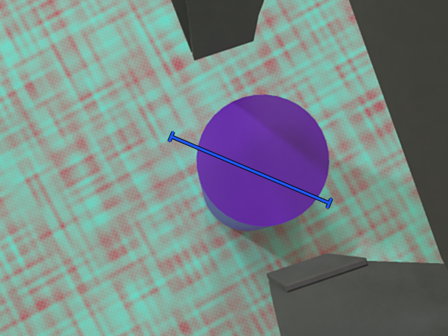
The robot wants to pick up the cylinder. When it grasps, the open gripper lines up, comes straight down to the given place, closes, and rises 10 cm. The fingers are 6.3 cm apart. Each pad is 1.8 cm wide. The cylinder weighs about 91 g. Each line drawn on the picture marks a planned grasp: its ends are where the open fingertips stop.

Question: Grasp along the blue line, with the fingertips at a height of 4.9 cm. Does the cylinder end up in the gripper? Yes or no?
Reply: Yes
